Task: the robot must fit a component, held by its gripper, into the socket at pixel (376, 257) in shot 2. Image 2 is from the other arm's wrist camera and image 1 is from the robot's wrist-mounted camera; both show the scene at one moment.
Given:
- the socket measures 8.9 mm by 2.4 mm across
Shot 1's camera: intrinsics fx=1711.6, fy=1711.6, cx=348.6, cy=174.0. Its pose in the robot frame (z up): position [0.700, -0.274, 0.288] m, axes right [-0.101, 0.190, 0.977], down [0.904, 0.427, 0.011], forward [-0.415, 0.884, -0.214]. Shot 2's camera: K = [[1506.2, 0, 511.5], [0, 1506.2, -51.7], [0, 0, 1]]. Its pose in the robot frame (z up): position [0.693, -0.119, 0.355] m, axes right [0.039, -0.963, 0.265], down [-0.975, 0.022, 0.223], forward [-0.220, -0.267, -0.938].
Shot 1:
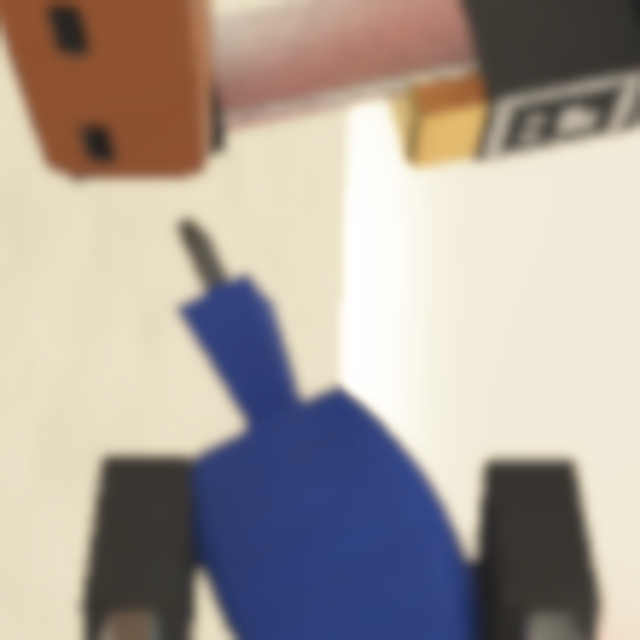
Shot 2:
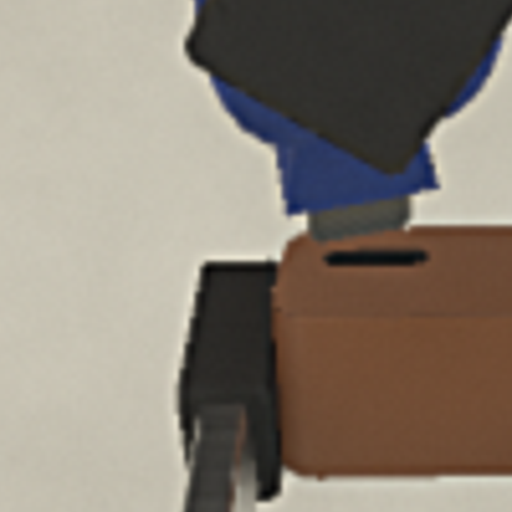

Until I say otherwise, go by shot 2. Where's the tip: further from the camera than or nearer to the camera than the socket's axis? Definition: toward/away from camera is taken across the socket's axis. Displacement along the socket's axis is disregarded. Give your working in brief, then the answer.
Shot 2: tip at [360, 226], socket at [376, 257]
Shot 1: tip at [193, 231], socket at [97, 144]
Let g be the gap along the axis, d the offset away from shot 2's camera, and s the offset to the right in shot 2
s ≈ -1.2 mm
In shot 2 it looks 2.5 mm out along the axis: 0.86 g + 0.5 d = 2.5
In shot 1 it looks 8.8 mm across the axis (right is positive): -0.98 d - 0.19 s = 8.8
Solving: g = 8.0 mm, d = -8.7 mm
Answer: nearer
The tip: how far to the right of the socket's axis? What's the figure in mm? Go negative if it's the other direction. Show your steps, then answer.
Tip at [360, 226], socket at [376, 257]
Gap along the axis ≈ 8.0 mm
Pushed straight in, it lands at [363, 311]
Its miss has a component of 14.0 px to the left
Scale that way ≈ 11.67 px/mm
Offset = 14.0 / 11.67 = 1.2 mm
Answer: -1.2
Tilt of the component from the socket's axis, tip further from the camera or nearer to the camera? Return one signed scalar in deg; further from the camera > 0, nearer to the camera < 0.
24
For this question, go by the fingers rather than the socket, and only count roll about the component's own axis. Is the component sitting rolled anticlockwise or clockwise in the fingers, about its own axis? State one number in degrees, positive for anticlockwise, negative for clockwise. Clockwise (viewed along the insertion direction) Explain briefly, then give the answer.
Across its tip, its midline runs from [312, 235] to [408, 218]
Square in the fingers, that would run from [312, 227] to [409, 226]
So it's rolled about 12° anticlockwise
Answer: 12
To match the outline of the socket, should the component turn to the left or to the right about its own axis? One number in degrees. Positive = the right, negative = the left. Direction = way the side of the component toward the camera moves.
-12
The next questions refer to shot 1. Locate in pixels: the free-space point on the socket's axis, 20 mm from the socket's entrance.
[85, 359]
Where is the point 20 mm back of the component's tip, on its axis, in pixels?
[283, 433]
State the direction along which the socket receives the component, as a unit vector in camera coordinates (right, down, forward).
[0.00, -0.93, 0.38]
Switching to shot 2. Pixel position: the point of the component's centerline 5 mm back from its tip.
[358, 188]
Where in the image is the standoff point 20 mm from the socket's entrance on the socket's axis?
[369, 49]
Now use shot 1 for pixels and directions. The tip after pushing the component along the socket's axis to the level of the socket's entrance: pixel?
[195, 148]
